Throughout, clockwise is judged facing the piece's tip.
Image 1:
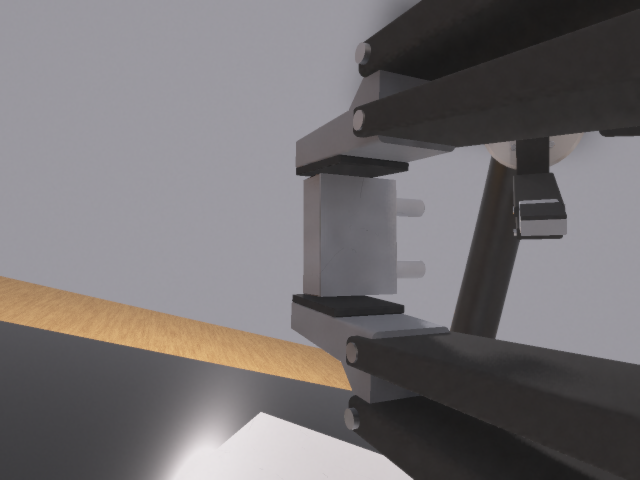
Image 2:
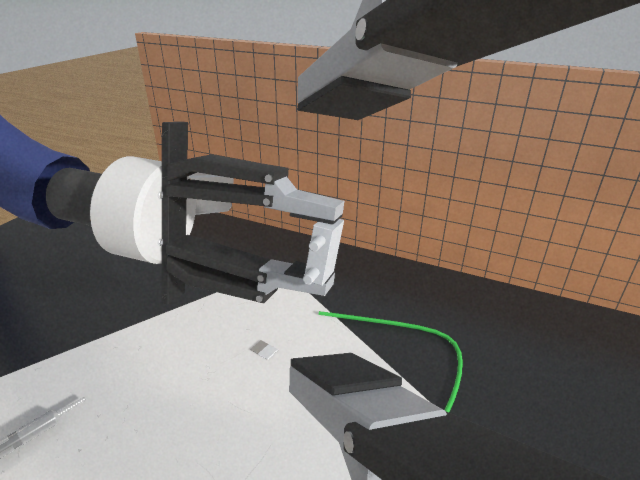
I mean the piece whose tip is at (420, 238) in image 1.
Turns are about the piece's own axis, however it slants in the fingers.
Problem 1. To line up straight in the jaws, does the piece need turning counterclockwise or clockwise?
counterclockwise
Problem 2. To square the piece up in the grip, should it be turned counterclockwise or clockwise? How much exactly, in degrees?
counterclockwise, 4°
